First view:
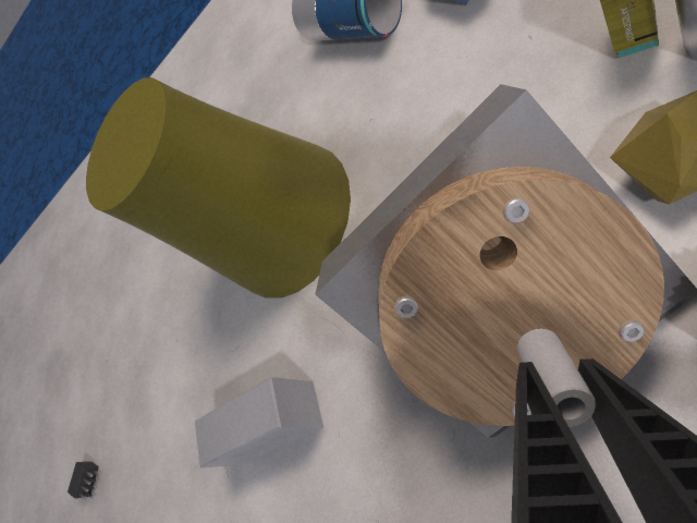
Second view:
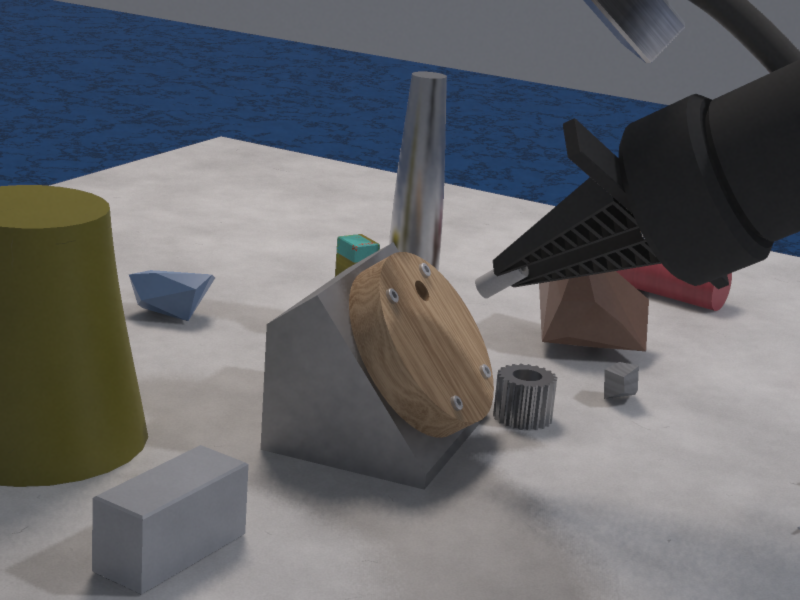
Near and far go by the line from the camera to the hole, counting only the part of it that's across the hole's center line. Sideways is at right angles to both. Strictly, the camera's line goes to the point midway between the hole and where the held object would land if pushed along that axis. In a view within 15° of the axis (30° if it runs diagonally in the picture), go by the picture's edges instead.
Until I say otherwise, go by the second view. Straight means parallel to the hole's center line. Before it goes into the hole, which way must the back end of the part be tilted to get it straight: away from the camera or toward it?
The back end must be tilted 2° away from the camera.
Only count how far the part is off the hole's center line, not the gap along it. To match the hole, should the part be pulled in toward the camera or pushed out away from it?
Pushed out
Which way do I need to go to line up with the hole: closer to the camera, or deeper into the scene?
Deeper into the scene.
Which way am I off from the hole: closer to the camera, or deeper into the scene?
Closer to the camera.
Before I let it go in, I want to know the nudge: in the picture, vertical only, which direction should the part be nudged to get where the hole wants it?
Up
